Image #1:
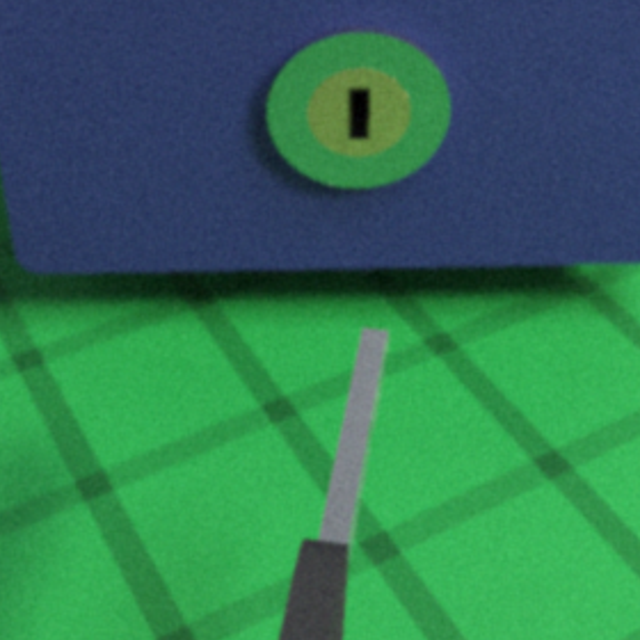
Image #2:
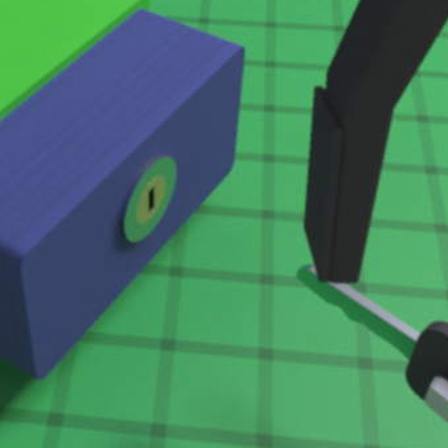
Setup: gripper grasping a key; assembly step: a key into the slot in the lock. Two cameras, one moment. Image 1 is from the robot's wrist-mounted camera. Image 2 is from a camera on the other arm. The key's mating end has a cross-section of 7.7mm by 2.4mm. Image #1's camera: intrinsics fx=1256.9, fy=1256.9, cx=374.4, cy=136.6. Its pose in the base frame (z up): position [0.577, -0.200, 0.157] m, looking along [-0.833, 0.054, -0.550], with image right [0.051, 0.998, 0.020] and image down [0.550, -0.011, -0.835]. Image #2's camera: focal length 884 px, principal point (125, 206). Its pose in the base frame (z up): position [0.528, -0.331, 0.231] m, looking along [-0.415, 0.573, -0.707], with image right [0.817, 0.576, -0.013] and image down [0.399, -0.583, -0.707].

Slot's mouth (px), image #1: (359, 113)
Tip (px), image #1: (376, 337)
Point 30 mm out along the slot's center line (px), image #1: (370, 255)
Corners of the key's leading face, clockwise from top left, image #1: (365, 327), (388, 331), (387, 347), (364, 344)
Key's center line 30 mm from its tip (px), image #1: (329, 579)
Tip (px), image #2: (299, 270)
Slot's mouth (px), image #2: (151, 199)
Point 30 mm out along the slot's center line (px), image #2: (250, 247)
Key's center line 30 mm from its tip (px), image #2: (406, 342)
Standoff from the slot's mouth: 43.5 mm
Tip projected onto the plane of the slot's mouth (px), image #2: (151, 199)
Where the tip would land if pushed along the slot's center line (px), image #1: (359, 113)
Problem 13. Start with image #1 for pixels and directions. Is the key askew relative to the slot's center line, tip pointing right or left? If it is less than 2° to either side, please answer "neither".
Right
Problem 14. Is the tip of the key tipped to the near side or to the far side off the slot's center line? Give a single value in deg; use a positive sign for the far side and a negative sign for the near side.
1
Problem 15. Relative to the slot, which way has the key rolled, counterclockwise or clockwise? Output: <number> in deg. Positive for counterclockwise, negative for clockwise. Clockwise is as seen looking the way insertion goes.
-2
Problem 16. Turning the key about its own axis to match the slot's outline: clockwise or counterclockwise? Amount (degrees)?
Counterclockwise, 2°
